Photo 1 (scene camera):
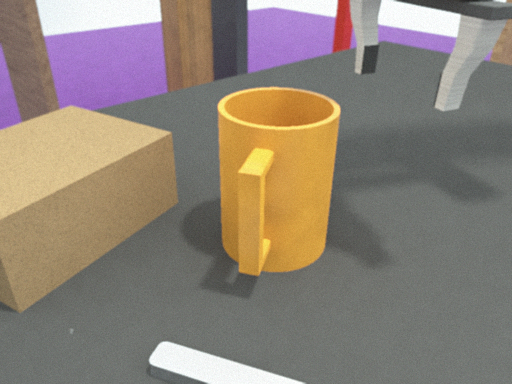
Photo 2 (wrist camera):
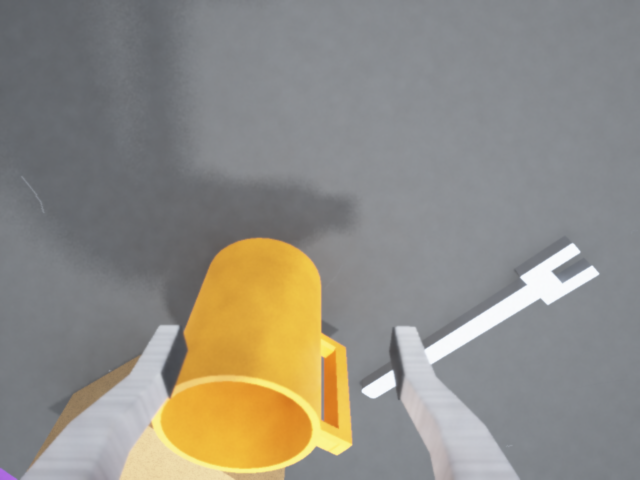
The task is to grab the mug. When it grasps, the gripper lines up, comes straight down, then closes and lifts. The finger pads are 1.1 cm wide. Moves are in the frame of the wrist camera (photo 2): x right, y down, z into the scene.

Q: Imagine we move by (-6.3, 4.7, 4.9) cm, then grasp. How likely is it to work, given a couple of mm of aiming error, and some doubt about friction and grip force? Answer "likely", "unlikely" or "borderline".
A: borderline
